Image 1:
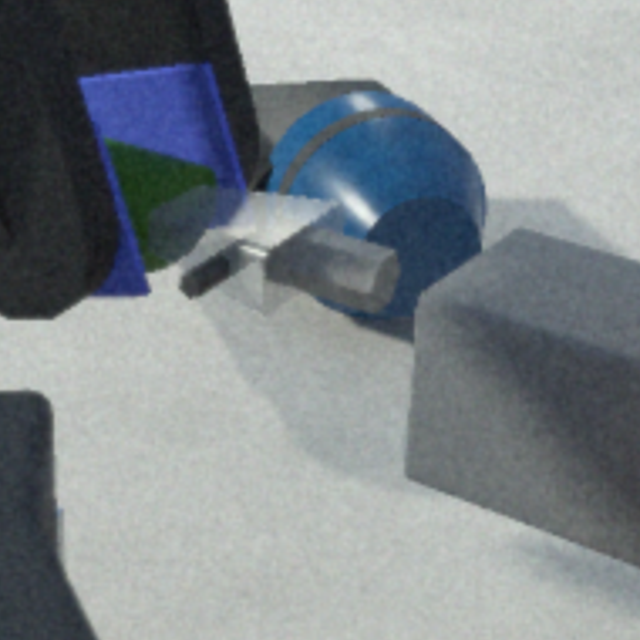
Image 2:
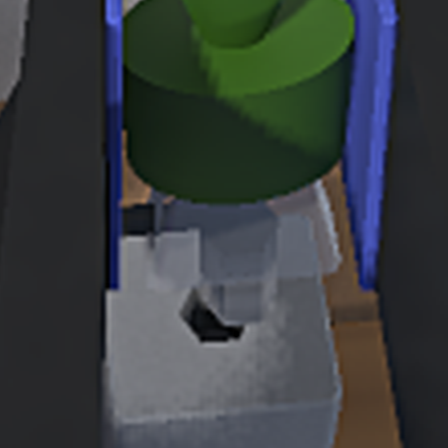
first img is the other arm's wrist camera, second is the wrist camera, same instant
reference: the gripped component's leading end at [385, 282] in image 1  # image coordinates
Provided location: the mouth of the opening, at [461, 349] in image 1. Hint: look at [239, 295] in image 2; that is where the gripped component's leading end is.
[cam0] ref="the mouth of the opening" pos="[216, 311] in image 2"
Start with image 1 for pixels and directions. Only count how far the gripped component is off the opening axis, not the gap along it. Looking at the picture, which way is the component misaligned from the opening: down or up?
Up
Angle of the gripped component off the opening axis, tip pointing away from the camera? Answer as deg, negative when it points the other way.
3
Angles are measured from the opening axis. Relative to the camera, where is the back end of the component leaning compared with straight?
Toward the camera
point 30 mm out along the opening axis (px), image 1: [178, 254]
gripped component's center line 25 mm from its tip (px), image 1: [148, 209]
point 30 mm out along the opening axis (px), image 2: [232, 99]
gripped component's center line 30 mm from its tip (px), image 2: [235, 76]
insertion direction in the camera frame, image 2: [0.00, 0.70, 0.72]
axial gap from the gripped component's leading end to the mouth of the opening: 8.4 mm
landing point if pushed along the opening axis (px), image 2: [234, 348]
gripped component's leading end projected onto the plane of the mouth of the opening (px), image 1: [471, 309]
